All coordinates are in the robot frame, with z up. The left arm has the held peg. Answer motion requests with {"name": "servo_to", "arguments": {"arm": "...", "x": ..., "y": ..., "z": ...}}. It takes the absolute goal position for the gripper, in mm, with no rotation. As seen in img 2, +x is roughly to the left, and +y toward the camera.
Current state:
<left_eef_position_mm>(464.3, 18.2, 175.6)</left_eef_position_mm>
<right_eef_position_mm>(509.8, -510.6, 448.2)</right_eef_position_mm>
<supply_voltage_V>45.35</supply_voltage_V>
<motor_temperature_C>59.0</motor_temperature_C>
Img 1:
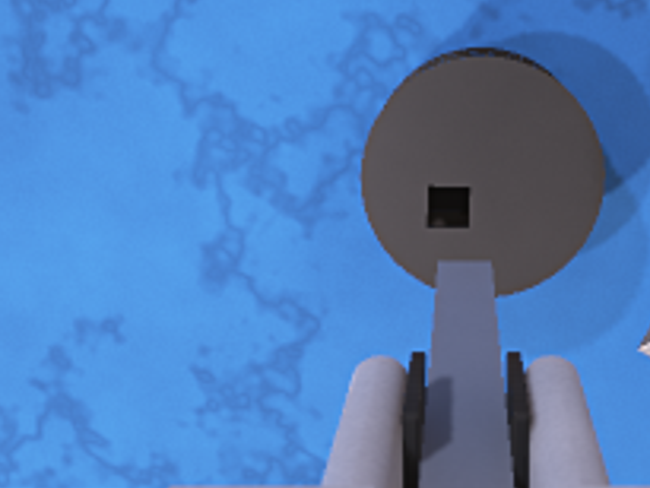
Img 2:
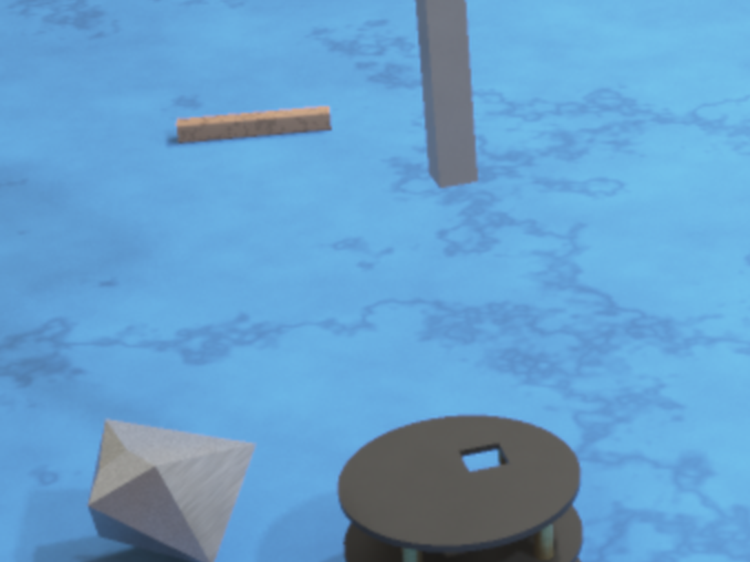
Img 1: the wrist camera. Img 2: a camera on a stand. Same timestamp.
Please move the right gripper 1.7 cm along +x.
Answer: {"name": "servo_to", "arguments": {"arm": "right", "x": 526.8, "y": -510.6, "z": 448.2}}
